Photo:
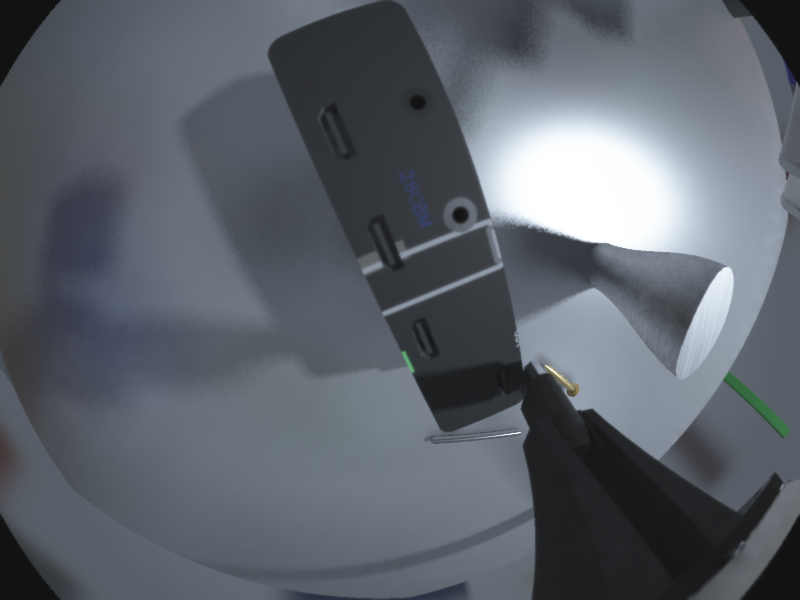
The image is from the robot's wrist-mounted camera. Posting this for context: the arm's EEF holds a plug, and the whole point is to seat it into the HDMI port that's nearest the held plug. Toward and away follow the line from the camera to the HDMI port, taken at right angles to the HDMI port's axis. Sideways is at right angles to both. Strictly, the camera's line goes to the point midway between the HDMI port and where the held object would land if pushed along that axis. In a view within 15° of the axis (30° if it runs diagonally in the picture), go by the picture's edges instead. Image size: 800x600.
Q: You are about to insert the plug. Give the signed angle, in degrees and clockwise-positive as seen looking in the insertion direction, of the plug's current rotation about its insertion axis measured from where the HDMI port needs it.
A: +22°
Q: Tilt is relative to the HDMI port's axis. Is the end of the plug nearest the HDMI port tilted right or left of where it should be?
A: right
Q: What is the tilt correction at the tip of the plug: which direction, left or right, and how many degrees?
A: Left, 4°
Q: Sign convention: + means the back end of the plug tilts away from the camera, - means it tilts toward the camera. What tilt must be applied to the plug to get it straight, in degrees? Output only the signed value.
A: +5
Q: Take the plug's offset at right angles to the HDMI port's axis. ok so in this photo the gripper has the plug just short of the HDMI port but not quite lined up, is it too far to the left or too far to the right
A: too far to the right
